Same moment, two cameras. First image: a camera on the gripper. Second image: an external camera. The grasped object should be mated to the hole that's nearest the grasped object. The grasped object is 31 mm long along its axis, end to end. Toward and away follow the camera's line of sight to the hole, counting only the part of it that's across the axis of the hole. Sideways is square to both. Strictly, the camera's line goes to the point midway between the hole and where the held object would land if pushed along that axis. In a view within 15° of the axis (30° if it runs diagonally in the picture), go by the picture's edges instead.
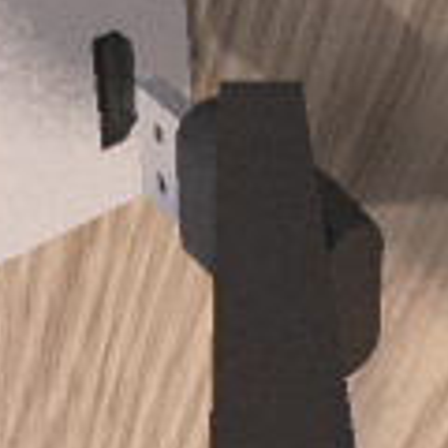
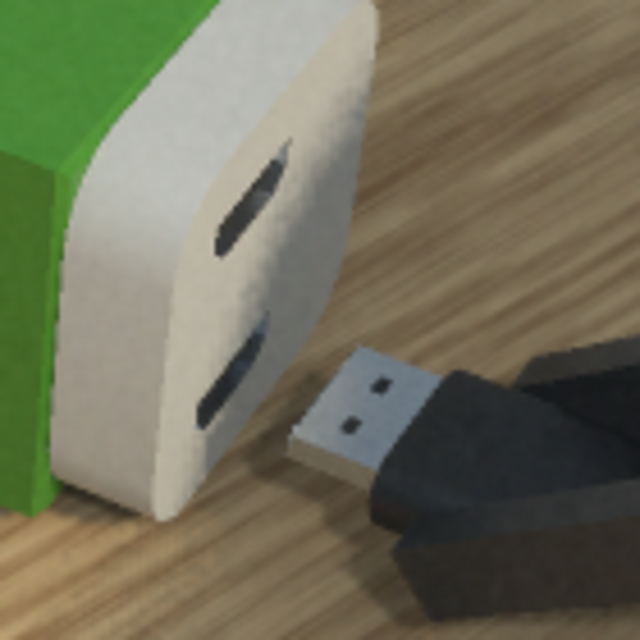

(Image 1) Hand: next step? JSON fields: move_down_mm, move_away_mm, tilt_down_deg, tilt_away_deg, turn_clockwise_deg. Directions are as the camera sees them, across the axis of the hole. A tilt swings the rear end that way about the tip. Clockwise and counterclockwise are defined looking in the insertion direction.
{"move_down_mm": -1.0, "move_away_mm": 0.3, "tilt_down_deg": -2, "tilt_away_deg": 0, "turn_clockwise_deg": 0}
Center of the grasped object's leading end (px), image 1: (155, 131)
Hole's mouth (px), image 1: (116, 88)
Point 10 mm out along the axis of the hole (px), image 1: (168, 129)
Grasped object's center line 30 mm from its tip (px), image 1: (343, 295)
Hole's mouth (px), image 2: (231, 377)
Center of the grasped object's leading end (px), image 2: (321, 407)
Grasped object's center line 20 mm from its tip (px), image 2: (525, 488)
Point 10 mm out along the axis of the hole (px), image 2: (331, 417)
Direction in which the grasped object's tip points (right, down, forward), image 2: [-0.86, -0.34, 0.39]
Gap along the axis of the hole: 9.0 mm
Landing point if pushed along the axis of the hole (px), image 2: (230, 371)
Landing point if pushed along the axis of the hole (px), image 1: (108, 94)
